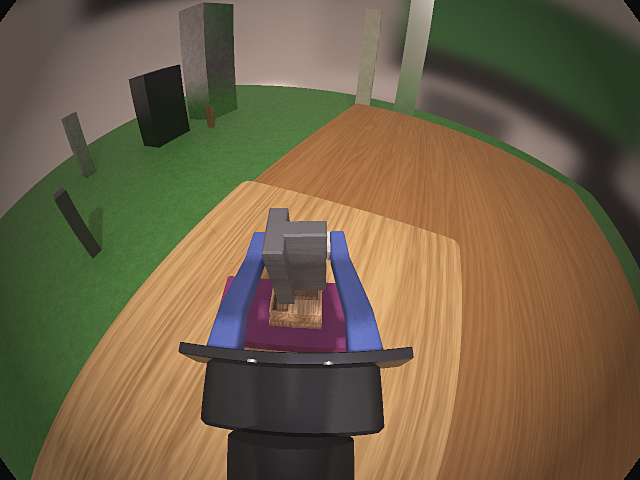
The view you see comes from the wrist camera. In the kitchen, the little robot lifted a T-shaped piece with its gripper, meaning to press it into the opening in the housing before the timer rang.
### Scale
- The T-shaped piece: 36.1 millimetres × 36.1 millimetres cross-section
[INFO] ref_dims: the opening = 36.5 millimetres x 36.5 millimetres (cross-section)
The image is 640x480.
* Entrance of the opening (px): [296, 291]
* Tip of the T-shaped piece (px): [303, 284]
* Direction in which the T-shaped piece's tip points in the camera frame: [0.01, 0.63, 0.77]
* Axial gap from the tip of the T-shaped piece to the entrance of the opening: 12.1 mm
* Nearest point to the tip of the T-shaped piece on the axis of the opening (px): [296, 284]
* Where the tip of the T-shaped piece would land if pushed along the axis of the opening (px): [302, 292]

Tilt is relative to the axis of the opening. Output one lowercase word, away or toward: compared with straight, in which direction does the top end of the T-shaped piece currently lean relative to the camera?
toward

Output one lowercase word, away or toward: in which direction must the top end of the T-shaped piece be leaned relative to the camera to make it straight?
away

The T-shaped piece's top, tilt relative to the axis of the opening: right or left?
Left
